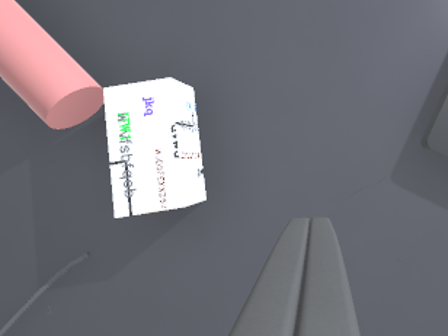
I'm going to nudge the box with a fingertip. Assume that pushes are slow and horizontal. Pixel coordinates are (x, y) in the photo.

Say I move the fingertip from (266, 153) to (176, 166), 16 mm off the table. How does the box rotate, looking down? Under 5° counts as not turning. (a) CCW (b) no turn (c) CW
c
